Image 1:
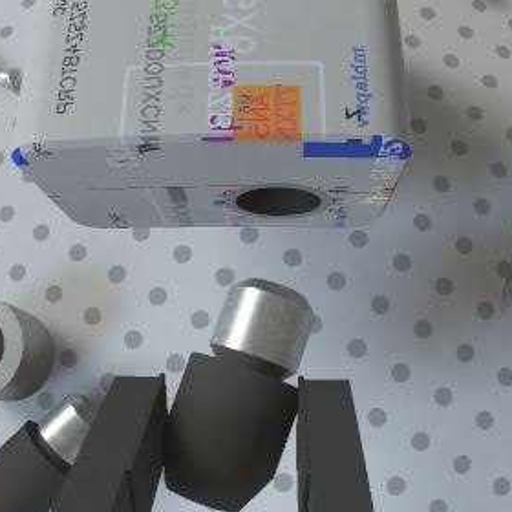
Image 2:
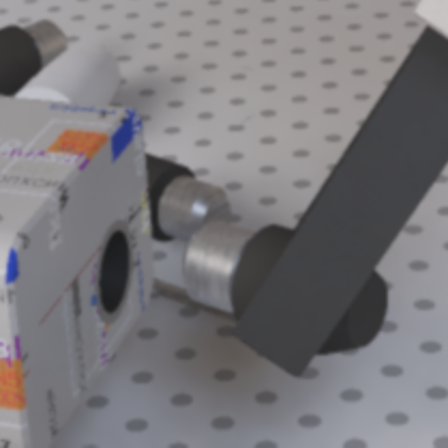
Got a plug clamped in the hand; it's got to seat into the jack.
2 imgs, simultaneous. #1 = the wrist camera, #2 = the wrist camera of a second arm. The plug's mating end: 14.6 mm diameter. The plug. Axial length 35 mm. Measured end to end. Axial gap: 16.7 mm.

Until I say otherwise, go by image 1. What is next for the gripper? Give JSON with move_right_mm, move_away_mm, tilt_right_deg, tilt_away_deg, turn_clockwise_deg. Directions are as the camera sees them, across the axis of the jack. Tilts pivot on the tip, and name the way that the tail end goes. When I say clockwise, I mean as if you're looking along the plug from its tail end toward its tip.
{"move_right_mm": 0.2, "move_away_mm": 4.9, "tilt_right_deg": 19, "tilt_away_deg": 1, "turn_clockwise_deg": 0}
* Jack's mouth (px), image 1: x=278, y=202
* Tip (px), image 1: x=276, y=290
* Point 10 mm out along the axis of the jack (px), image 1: x=278, y=257
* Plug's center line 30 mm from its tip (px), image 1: x=213, y=467
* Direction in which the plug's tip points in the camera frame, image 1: [0.34, -0.94, 0.09]
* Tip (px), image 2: x=199, y=258
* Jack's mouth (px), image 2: x=114, y=271
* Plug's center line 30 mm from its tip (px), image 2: x=341, y=302
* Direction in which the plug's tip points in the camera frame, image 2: [-0.78, -0.14, 0.62]
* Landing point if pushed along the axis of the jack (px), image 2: x=112, y=247
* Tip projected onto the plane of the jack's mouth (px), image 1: x=277, y=192
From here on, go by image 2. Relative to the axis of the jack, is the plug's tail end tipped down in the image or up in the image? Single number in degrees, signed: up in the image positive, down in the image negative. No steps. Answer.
-8.7
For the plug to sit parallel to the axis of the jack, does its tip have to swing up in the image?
No
